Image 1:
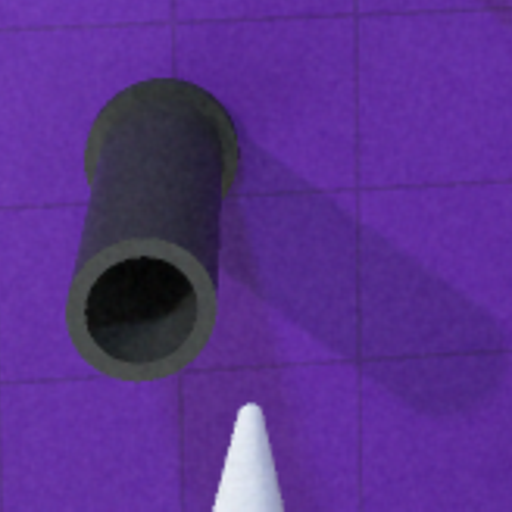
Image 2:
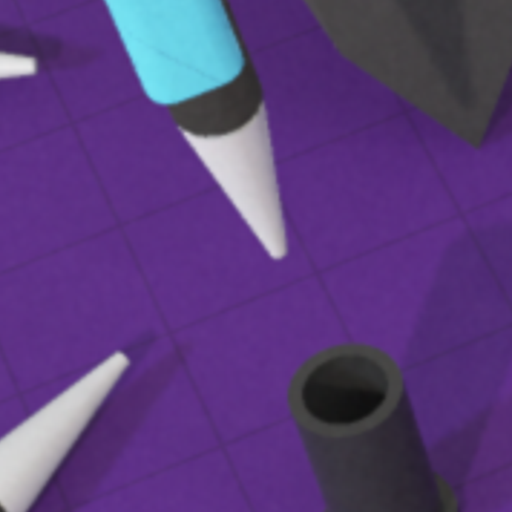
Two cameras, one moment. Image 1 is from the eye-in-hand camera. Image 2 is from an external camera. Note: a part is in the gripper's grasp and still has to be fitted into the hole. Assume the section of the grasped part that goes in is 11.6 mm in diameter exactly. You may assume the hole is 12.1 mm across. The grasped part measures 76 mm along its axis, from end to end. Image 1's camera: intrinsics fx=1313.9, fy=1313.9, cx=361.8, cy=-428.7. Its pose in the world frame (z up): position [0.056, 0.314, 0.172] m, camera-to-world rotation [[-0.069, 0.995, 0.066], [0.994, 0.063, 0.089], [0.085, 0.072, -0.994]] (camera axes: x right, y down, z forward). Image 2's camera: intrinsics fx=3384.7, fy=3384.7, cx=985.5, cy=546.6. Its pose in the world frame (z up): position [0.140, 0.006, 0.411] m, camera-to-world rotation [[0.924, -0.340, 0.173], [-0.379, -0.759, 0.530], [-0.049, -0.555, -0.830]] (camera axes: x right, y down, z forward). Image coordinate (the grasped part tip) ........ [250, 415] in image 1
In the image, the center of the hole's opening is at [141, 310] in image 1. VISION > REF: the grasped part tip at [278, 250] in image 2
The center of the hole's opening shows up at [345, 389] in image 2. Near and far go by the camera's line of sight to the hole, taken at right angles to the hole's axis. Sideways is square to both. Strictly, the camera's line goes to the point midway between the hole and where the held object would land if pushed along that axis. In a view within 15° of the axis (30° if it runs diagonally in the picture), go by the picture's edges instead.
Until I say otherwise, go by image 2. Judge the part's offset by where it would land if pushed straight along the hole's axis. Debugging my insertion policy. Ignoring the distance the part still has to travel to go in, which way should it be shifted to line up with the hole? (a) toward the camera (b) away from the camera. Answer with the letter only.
a
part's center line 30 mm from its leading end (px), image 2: [221, 111]
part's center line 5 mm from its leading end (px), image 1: [249, 452]

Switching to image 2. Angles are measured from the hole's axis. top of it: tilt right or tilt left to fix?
right

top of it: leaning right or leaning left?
left
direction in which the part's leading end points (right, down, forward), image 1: [-0.07, -0.04, 1.00]
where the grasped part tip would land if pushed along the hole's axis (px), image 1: [250, 293]
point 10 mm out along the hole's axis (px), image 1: [133, 372]
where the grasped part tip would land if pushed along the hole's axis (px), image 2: [308, 333]
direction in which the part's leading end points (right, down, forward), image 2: [0.07, 0.53, 0.84]

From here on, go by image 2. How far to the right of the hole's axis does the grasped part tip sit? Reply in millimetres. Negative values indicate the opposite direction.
-2.3

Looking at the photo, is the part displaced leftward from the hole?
Yes
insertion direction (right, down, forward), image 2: [0.05, 0.56, 0.83]
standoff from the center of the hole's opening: 18.8 mm
